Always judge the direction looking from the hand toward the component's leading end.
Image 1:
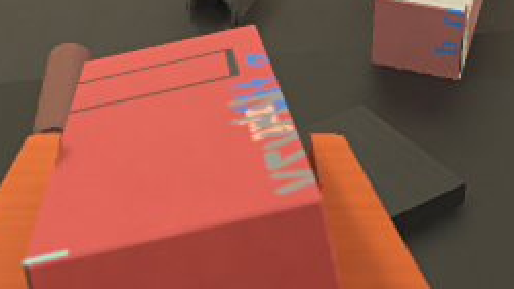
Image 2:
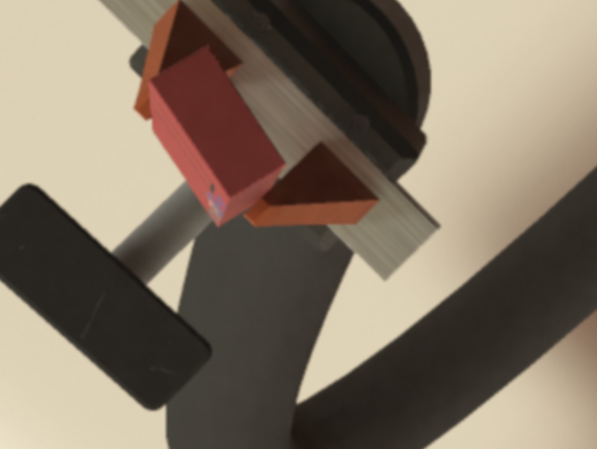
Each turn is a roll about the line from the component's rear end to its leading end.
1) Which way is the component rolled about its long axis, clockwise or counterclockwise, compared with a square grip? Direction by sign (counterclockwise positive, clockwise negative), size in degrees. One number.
13
